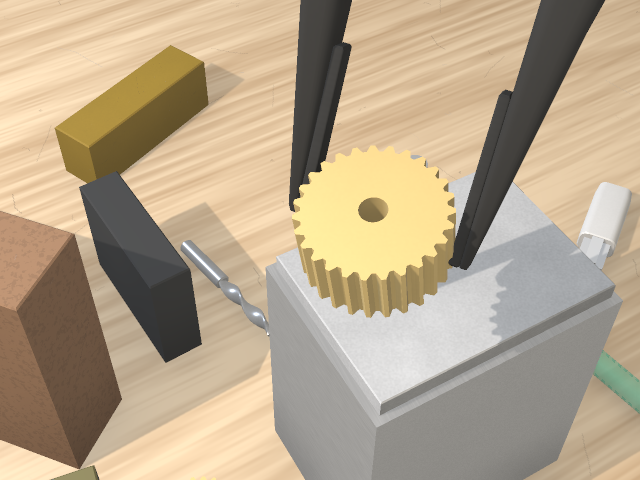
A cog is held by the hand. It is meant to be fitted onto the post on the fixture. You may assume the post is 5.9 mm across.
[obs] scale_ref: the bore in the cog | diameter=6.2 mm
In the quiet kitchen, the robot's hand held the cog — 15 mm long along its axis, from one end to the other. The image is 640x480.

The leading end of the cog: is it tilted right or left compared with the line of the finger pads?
right

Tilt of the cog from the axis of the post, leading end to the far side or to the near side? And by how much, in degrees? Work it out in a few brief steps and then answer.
Leading end at [377, 249]
10 mm back along its center line: [374, 224]
If it were straight, that would be at [379, 218]
The difference has a component of 5.5 px to the near side
At about 3.53 px/mm, that's 5.5 / 3.53 = 1.6 mm
Its tail end leans asin(1.6 / 10) = 9° that way, so its leading end points to the far side
Answer: far side, 9°

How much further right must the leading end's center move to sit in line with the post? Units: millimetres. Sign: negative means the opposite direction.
6.7

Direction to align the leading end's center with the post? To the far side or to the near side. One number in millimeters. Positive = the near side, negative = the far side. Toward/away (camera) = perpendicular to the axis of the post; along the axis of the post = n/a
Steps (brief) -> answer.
Leading end at [377, 249], post at [415, 163]
Gap along the axis ≈ 4.5 mm
Pushed straight on, it lands at [376, 263]
Its miss has a component of 103.1 px to the near side
Scale that way ≈ 3.13 px/mm
Offset = 103.1 / 3.13 = 32.9 mm
Answer: -32.9

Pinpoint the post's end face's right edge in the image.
[427, 164]

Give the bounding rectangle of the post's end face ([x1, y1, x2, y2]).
[403, 154, 427, 171]

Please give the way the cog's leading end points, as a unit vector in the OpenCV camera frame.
[0.11, 0.54, 0.83]
